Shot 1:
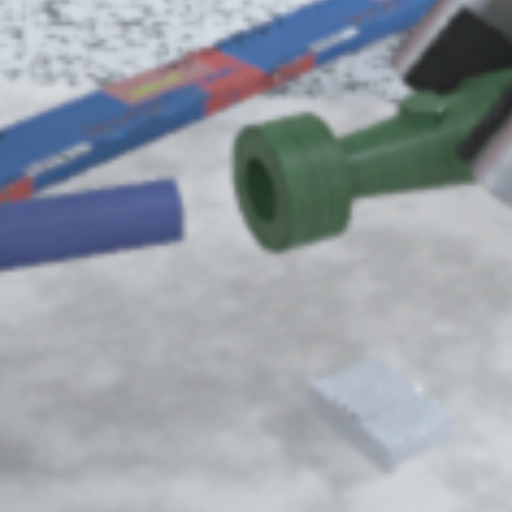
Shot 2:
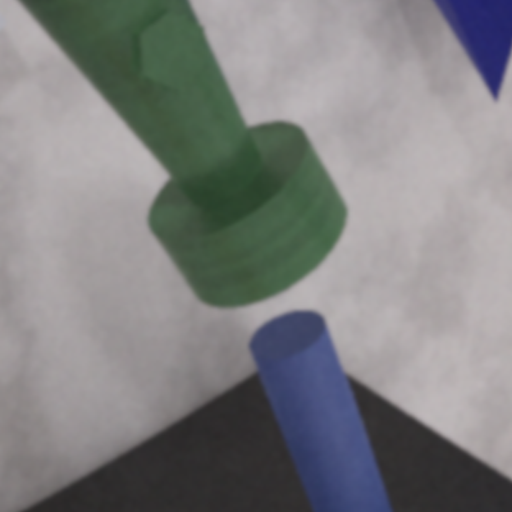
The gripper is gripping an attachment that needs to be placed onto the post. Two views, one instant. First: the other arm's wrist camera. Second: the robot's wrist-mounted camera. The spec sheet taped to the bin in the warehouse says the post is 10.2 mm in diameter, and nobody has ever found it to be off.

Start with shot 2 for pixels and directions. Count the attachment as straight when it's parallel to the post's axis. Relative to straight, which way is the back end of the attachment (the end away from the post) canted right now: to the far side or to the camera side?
Camera side
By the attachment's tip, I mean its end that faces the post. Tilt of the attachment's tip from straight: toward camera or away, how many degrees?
Away, 3°
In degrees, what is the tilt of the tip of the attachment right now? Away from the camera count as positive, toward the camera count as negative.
+3°
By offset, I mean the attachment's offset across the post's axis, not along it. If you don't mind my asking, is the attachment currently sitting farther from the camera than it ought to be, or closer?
closer
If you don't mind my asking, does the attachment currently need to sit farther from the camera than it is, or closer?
farther
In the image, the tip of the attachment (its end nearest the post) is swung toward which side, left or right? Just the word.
right
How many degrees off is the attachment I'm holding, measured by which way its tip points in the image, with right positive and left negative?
10°
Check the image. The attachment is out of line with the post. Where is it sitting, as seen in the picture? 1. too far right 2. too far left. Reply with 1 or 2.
1
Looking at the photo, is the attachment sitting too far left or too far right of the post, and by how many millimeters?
Too far right, 1.7 mm
